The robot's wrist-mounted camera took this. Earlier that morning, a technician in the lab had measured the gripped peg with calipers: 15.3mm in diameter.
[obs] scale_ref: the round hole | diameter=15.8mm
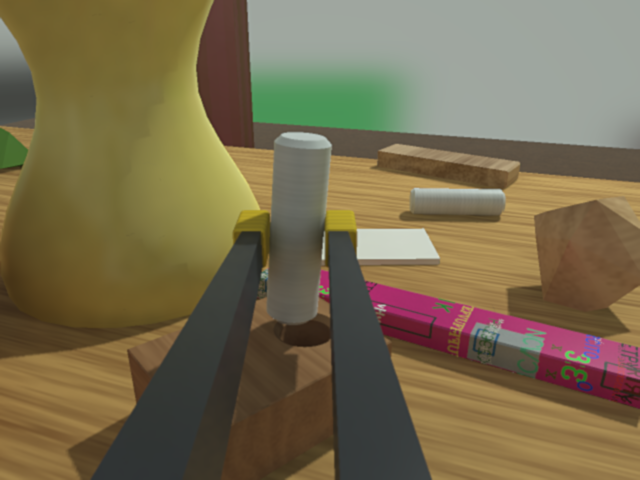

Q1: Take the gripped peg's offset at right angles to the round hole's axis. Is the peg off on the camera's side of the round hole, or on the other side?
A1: the other side
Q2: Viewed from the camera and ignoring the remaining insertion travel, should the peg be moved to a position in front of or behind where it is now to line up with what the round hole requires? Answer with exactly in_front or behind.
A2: in_front
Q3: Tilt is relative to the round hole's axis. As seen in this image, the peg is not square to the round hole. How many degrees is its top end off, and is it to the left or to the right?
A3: 4.6 degrees, to the right
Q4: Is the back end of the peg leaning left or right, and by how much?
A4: Right, 4.6°
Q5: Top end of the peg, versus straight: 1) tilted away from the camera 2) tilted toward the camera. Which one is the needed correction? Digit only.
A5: 2
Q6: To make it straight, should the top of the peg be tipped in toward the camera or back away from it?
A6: It should be tipped 2.3 degrees in toward the camera.
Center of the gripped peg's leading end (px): (291, 315)
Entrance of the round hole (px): (305, 328)
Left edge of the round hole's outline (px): (279, 329)
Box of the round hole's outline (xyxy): [279, 314, 331, 343]
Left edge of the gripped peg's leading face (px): (272, 314)
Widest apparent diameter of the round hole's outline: 52 px
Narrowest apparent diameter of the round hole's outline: 29 px
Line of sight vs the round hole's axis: 57.2°
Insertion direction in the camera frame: [0.00, 0.92, 0.39]
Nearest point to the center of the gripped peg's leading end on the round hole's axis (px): (305, 317)
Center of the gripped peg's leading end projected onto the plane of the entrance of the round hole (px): (291, 326)
